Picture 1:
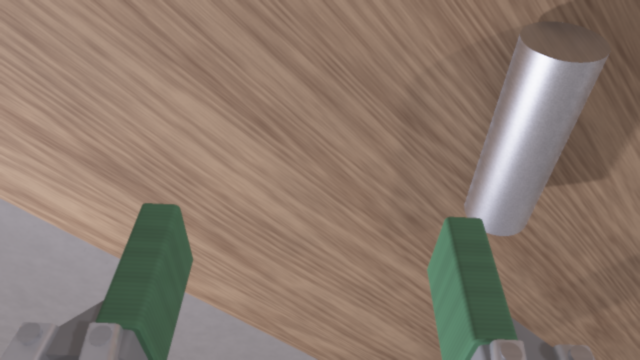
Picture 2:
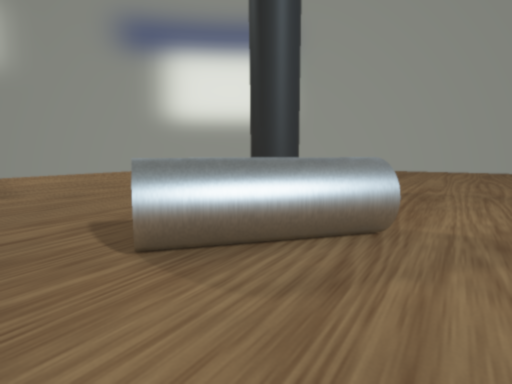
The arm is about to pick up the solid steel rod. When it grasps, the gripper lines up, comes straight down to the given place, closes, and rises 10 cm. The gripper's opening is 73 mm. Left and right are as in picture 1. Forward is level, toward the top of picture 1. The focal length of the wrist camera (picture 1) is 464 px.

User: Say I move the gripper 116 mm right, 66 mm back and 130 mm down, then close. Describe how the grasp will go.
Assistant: It's held firmly, and lifts cleanly.

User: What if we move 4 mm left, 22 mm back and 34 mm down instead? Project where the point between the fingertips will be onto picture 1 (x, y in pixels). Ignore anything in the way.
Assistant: (306, 205)

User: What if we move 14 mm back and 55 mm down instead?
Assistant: (317, 152)

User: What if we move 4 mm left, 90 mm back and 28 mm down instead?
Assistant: (308, 310)
